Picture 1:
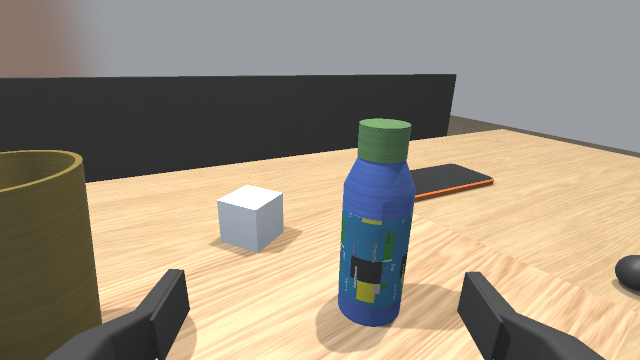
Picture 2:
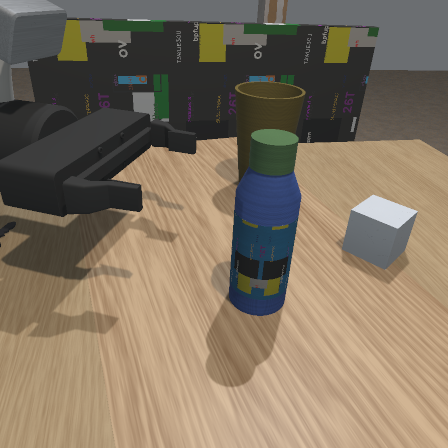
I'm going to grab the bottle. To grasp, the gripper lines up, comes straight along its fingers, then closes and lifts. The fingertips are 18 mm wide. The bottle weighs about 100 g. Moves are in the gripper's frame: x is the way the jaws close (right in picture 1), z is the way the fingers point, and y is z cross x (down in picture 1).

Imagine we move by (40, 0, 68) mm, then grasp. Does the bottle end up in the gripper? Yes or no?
No

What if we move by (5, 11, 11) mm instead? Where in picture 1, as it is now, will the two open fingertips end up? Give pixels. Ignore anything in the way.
(213, 294) and (457, 295)

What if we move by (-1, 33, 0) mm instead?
(195, 355) and (445, 356)

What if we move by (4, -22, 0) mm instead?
(190, 238) and (481, 241)

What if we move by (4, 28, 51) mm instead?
(235, 268) and (419, 270)

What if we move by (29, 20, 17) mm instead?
(275, 301) and (502, 303)

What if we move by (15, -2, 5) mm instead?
(232, 277) and (494, 279)

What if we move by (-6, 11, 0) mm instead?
(174, 313) and (440, 314)
